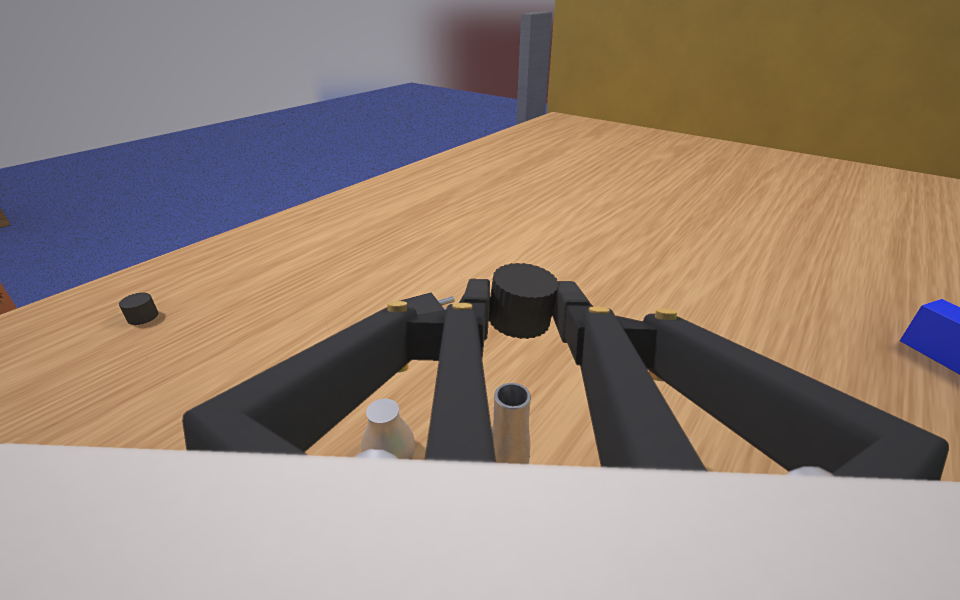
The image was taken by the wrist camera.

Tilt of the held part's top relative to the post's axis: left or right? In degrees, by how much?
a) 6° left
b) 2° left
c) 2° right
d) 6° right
d
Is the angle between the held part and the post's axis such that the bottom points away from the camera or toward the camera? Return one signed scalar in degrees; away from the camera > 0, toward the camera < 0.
-1
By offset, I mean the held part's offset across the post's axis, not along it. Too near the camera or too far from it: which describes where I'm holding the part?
Too near the camera.
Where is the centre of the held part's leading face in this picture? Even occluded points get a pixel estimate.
[518, 319]
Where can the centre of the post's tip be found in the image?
[512, 395]
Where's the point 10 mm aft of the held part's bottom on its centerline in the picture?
[523, 292]
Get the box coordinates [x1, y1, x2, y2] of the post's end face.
[494, 382, 530, 408]
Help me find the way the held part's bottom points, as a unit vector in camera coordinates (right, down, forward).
[-0.10, 0.83, 0.55]
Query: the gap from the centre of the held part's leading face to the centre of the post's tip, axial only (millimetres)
40.8 mm
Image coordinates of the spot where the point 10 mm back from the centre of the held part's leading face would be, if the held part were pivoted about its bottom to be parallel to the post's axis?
[520, 292]
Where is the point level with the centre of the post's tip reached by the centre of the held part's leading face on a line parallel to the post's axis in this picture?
[513, 410]
